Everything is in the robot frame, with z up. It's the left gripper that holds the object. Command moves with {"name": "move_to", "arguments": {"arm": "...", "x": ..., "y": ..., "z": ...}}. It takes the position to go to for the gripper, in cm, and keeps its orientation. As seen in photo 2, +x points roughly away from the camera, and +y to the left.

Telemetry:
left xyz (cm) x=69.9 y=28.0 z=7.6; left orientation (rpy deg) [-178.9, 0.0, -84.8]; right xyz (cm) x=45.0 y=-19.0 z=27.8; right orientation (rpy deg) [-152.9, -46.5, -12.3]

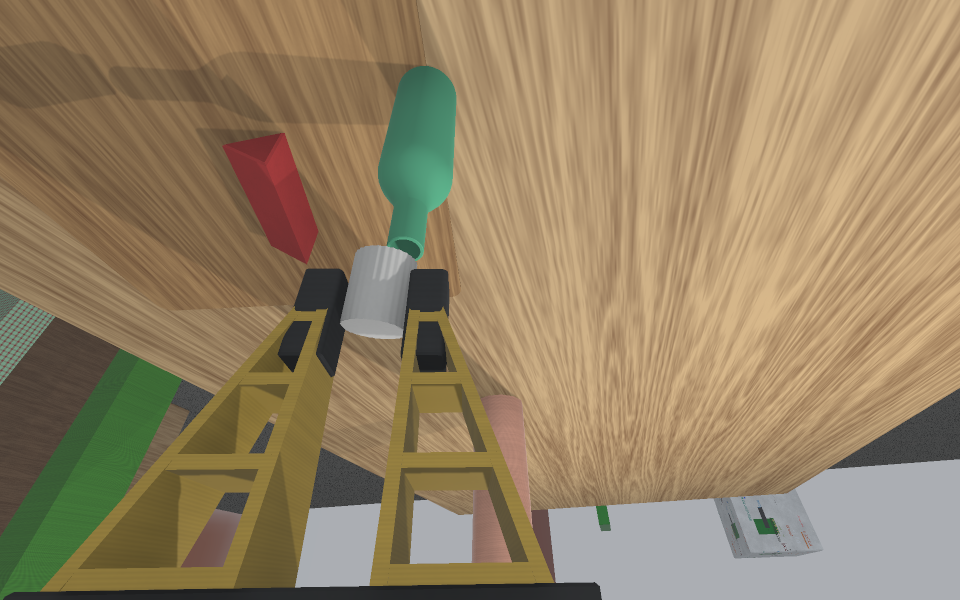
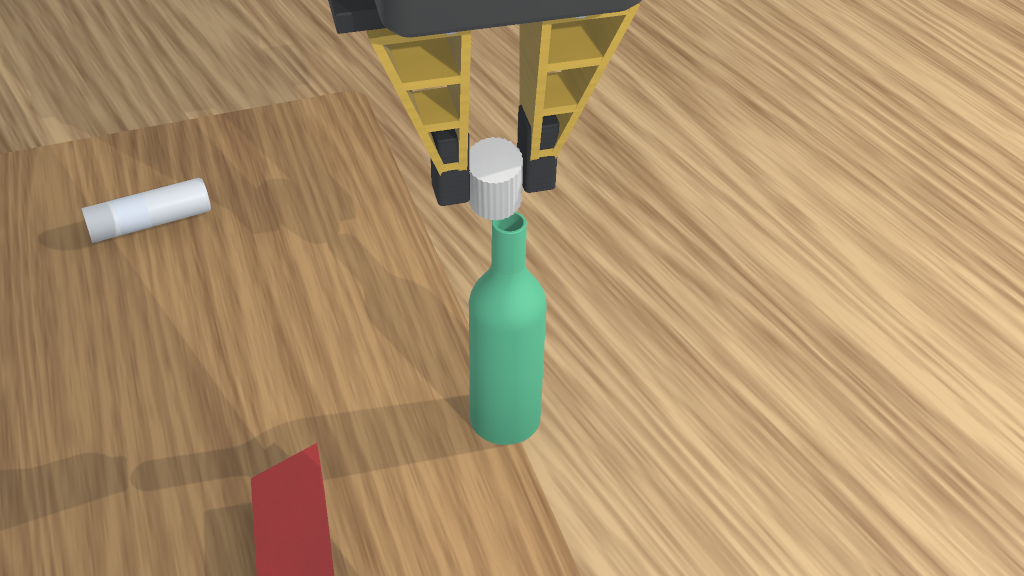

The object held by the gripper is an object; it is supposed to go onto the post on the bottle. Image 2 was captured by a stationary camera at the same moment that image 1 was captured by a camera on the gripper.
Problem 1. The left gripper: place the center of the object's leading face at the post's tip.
{"name": "move_to", "arguments": {"arm": "left", "x": 69.6, "y": 27.6, "z": 6.8}}
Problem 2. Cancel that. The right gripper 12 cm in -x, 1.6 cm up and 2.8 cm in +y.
{"name": "move_to", "arguments": {"arm": "right", "x": 33.0, "y": -16.2, "z": 29.4}}
